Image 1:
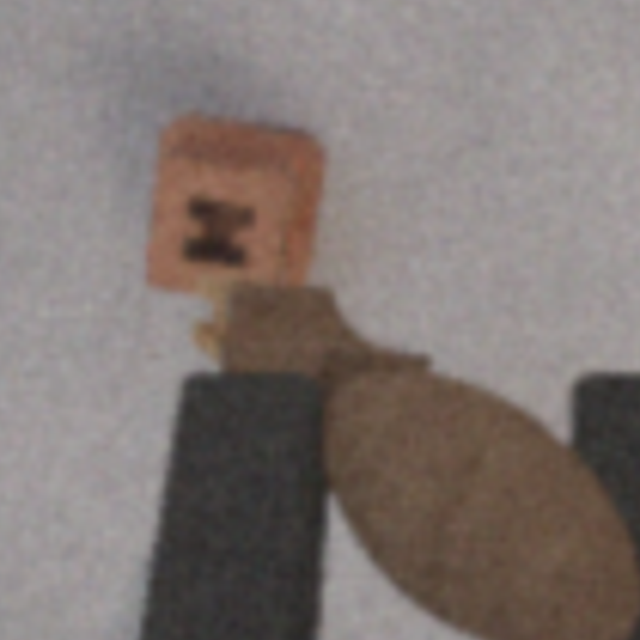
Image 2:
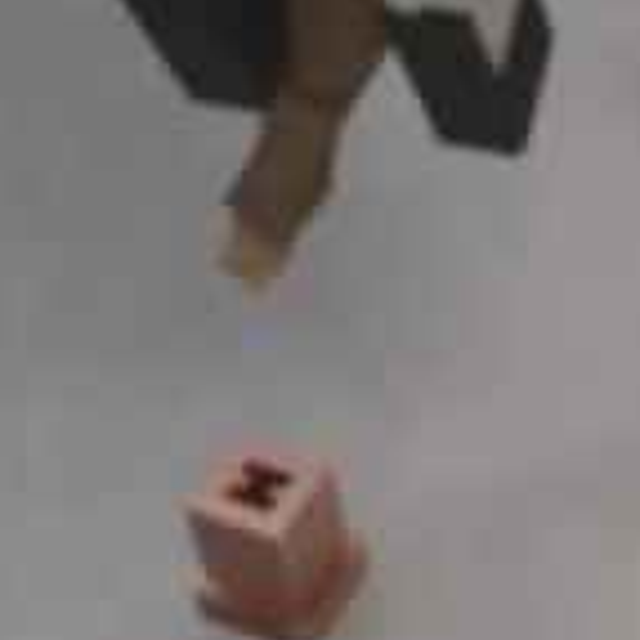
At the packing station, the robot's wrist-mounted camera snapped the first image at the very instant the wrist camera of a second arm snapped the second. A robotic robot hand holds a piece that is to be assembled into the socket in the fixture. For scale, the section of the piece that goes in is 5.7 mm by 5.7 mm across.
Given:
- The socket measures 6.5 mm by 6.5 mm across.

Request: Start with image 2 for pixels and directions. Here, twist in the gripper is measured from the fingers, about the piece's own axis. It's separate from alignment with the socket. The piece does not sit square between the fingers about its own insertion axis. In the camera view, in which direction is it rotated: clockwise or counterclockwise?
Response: Clockwise
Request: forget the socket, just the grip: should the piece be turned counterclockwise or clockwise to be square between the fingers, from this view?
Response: counterclockwise
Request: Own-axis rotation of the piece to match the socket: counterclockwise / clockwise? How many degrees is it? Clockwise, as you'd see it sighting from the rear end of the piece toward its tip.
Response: 0 deg
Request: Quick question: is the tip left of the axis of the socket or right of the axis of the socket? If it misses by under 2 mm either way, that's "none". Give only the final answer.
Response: right
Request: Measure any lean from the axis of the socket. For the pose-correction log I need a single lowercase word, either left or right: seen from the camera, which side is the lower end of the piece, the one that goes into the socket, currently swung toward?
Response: left
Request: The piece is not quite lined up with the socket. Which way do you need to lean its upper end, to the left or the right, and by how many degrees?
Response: To the left, 20°
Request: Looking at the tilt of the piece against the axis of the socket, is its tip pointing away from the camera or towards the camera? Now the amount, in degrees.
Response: 14 deg away
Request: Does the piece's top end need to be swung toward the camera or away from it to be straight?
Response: The top end needs to be swung away from the camera.
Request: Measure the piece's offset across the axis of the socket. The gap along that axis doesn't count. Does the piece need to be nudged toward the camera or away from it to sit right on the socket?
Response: Away from it
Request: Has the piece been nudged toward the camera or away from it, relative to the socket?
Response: Toward it
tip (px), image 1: [226, 308]
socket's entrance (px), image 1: [218, 234]
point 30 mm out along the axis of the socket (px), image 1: [171, 304]
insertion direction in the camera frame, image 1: [0.01, -0.32, 0.95]
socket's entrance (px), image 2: [258, 485]
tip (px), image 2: [251, 268]
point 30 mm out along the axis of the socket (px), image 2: [211, 303]
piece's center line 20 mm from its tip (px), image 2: [294, 150]
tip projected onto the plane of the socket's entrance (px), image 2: [303, 487]
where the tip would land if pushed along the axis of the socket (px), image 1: [271, 224]
